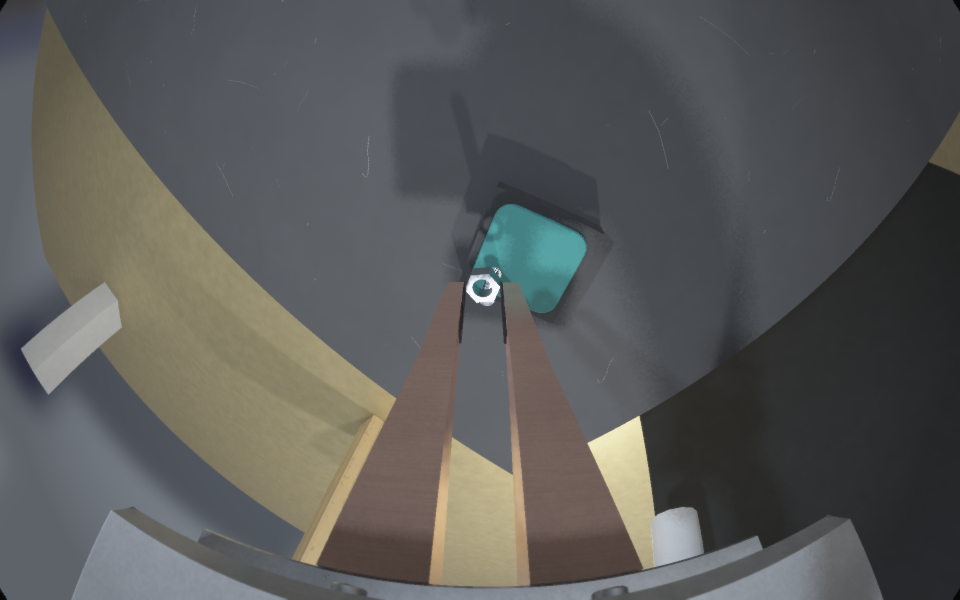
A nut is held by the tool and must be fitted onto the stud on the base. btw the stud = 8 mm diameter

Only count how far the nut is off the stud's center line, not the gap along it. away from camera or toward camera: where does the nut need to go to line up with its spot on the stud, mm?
away from camera, 14.5 mm
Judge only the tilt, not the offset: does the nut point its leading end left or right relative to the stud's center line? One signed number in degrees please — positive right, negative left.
-2
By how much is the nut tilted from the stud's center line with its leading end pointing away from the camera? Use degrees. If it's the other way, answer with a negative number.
-1
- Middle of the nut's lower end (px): [484, 280]
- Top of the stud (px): [486, 299]
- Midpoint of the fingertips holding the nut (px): [483, 286]
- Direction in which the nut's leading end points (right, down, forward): [0.15, -0.52, 0.84]
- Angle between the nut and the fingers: 8°
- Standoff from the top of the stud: 9.5 mm
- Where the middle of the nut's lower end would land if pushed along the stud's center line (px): [488, 271]
